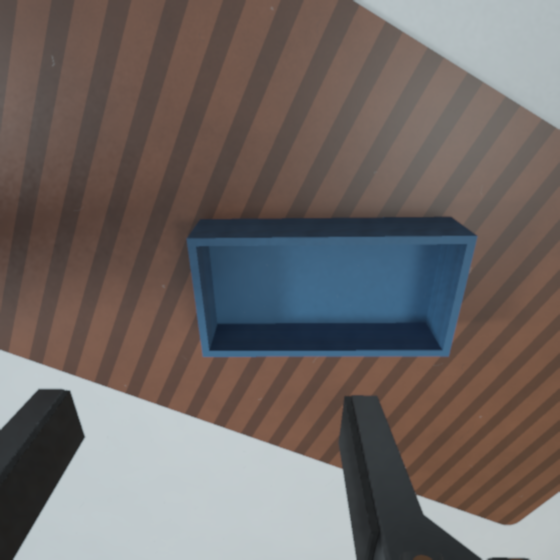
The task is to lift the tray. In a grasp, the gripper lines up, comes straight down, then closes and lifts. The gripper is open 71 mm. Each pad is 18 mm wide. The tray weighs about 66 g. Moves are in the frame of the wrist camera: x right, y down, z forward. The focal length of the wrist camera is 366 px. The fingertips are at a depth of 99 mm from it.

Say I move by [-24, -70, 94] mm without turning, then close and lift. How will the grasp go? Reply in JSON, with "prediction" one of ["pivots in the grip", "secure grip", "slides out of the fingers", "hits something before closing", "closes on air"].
{"prediction": "hits something before closing"}
